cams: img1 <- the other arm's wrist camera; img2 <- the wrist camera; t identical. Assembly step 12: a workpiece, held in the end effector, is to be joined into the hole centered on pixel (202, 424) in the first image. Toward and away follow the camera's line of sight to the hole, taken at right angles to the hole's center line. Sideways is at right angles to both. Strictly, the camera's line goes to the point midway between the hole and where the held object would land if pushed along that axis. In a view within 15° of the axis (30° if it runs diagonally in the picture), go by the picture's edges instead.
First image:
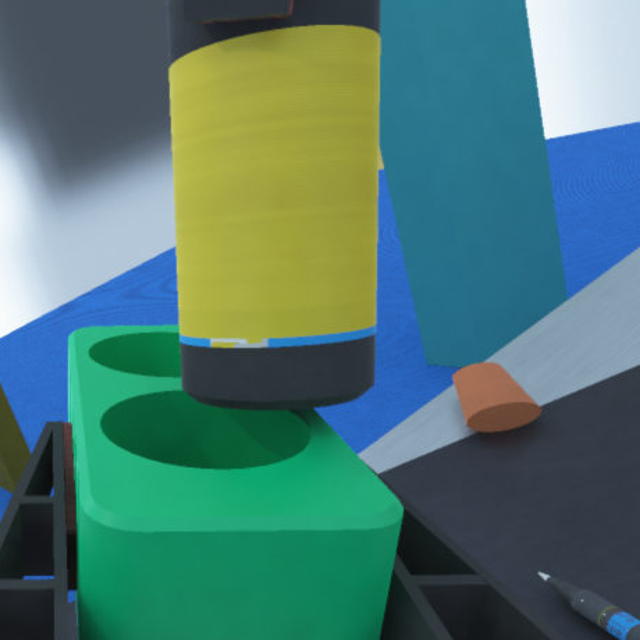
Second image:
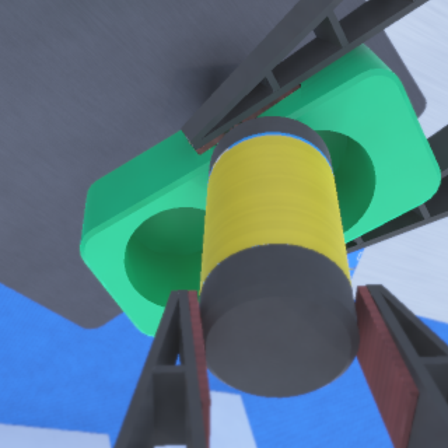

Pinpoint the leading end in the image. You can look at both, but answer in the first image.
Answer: x=274, y=393
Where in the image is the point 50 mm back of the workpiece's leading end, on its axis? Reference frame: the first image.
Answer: x=270, y=114
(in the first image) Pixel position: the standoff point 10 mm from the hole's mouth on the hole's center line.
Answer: x=206, y=372
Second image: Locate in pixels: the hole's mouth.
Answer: x=313, y=189
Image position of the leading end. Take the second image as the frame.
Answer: x=269, y=167
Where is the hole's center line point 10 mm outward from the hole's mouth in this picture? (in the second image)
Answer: x=320, y=204
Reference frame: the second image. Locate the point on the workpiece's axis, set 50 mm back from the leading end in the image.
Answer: x=274, y=278
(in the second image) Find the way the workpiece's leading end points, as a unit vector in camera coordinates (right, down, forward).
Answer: [0.09, -0.65, 0.76]
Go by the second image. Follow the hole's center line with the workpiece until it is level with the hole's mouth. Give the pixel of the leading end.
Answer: x=267, y=163
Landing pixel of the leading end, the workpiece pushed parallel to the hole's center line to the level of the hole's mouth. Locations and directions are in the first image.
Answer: x=273, y=408
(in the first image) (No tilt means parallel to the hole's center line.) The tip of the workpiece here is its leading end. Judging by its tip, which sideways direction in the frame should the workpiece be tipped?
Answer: Left
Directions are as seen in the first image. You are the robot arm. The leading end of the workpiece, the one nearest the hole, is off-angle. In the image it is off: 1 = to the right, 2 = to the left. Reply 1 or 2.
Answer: 1
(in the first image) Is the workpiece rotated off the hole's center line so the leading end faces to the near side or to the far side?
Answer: near side
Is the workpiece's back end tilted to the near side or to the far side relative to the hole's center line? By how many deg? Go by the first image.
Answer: far side, 9°
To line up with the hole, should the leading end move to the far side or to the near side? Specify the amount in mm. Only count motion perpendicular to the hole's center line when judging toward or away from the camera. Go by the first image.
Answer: near side, 11.2 mm
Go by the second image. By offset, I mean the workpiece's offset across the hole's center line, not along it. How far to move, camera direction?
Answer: 14.1 mm away from the camera.
